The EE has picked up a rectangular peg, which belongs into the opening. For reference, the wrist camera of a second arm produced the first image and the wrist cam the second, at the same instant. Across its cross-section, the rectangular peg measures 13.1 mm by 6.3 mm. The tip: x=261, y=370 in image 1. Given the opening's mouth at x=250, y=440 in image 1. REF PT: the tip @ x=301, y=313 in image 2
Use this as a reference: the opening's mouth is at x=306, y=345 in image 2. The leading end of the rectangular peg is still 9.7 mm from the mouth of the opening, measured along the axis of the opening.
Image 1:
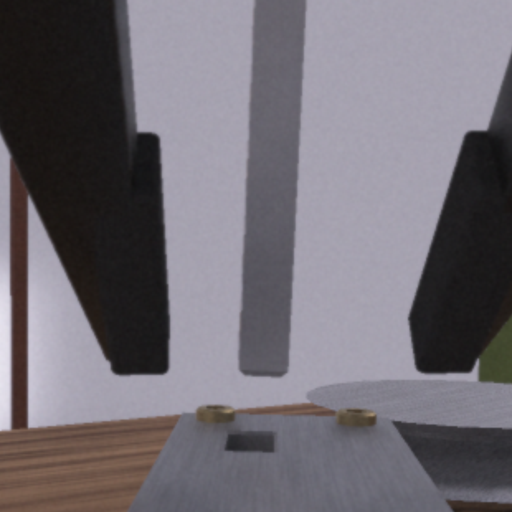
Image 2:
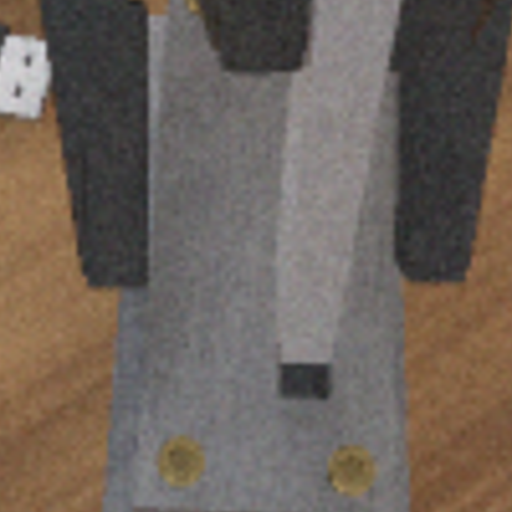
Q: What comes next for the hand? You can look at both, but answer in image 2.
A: Twist the rectangular peg 3° clockwise, as seen from its rear end. Move the rectangular peg 1.5 mm right. Then slide it straight in.
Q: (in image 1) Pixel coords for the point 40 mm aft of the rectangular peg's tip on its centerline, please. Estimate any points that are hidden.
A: x=275, y=63
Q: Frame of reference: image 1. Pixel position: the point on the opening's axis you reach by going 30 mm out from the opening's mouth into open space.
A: x=253, y=217
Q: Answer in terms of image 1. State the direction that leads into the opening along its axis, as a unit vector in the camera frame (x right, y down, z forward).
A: [-0.01, 1.00, 0.08]
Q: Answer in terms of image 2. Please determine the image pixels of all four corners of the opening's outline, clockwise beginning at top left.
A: x=282, y=294, x=331, y=297, x=331, y=397, x=280, y=395
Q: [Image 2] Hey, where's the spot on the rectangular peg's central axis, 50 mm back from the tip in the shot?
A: x=328, y=118
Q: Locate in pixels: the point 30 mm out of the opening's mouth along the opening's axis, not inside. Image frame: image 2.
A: x=328, y=256
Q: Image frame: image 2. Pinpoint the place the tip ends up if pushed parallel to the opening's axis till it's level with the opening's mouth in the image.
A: x=295, y=339
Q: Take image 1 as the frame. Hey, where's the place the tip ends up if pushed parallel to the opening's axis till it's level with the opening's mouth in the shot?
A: x=260, y=441
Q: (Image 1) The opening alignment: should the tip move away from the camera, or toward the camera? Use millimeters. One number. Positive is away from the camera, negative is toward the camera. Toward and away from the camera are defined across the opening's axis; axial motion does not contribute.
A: 0.6
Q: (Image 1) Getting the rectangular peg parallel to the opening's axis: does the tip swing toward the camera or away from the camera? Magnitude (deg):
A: toward, 1°
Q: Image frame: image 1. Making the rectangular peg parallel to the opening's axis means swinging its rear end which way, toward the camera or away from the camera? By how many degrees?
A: away, 1°
